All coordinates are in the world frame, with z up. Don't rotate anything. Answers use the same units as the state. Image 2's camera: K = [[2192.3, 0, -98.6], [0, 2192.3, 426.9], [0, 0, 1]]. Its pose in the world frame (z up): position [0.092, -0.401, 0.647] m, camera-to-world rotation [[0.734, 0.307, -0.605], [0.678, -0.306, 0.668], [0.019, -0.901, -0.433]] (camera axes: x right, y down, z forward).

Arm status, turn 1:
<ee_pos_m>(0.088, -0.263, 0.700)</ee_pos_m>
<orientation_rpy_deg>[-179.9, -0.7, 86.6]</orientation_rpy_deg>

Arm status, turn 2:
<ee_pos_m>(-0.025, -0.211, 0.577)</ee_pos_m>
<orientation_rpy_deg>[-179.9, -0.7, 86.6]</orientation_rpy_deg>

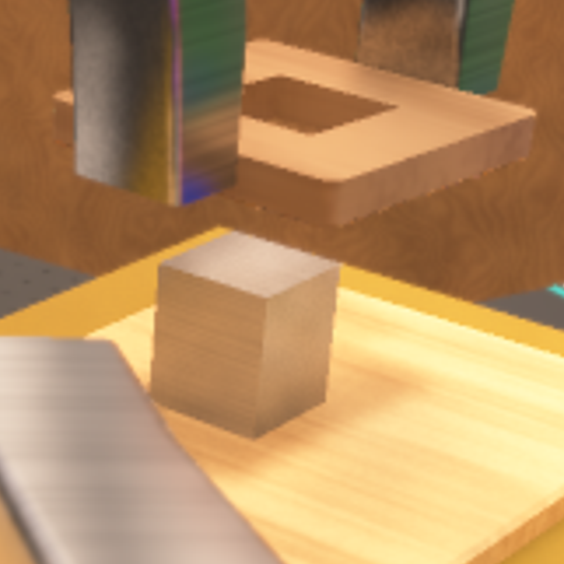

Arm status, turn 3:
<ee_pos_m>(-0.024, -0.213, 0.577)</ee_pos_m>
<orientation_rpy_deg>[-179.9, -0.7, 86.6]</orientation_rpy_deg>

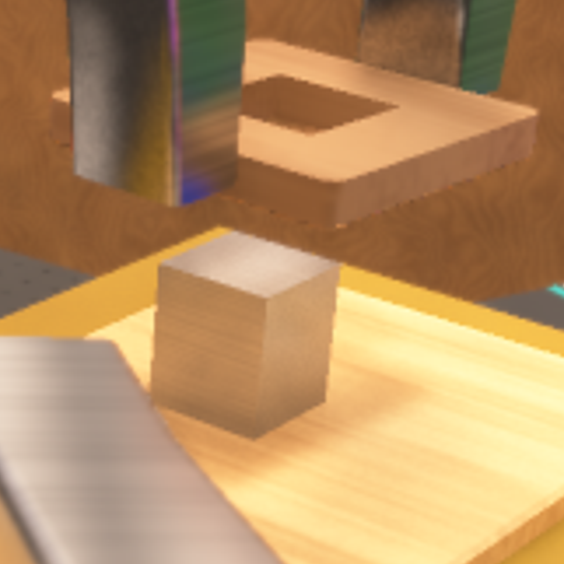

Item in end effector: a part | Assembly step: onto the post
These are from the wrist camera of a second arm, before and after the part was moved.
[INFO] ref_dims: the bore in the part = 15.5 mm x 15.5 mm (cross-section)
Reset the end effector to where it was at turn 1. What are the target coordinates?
(0.088, -0.263, 0.700)
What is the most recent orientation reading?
[-179.9, -0.7, 86.6]
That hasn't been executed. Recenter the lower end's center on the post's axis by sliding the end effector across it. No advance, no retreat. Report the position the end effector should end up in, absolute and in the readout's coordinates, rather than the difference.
(-0.025, -0.218, 0.577)
